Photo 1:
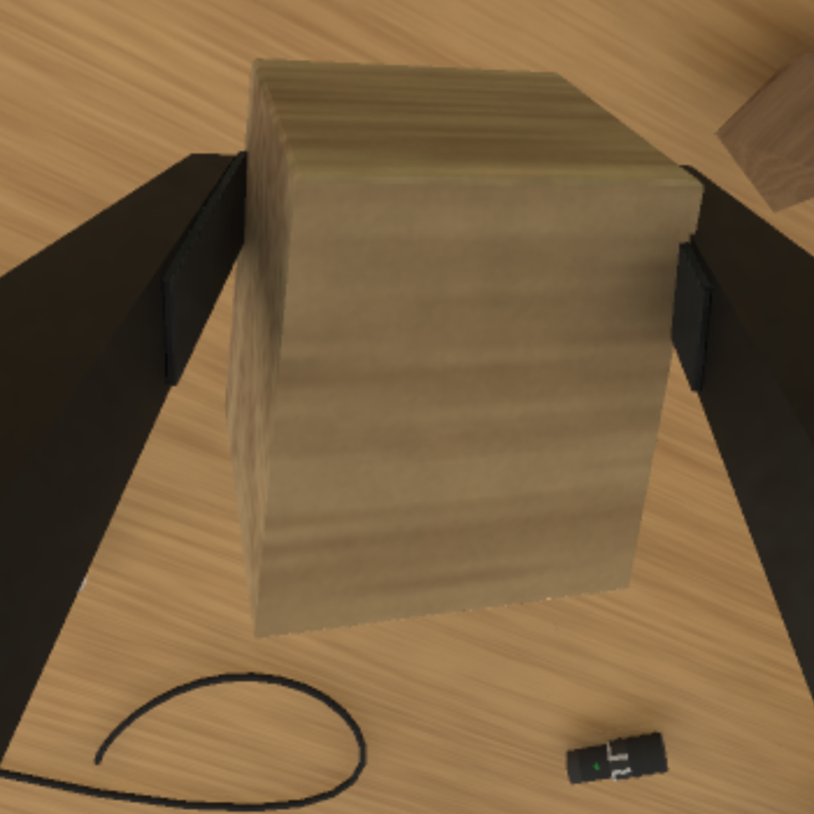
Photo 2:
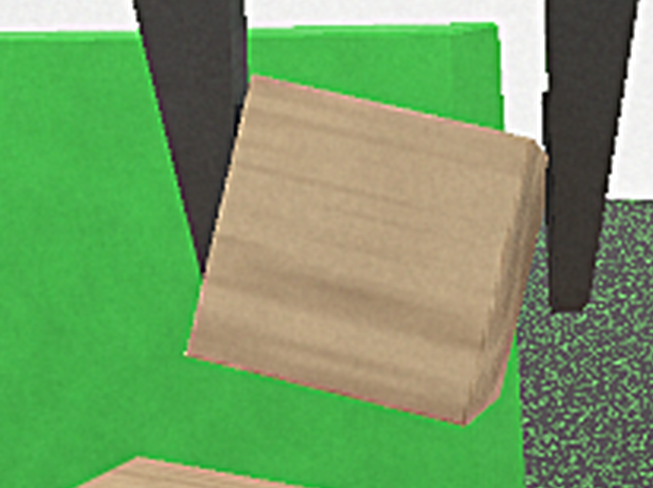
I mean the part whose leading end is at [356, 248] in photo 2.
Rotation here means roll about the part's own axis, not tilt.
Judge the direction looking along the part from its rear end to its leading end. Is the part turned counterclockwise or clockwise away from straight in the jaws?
Counterclockwise
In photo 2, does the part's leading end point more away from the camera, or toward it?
Toward
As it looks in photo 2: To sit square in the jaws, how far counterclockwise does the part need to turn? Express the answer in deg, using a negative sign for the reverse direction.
+16
